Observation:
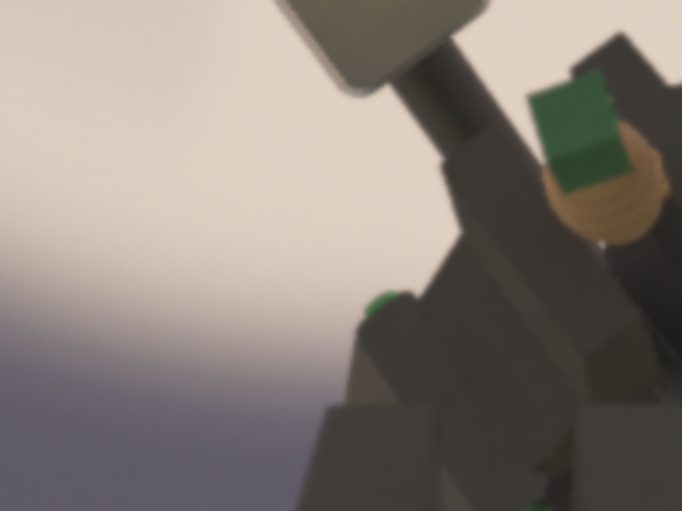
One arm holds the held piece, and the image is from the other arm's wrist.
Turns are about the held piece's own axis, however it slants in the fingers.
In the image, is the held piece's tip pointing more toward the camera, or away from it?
Toward

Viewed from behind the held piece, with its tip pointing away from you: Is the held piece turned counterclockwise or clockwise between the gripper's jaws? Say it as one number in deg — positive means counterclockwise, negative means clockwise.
20
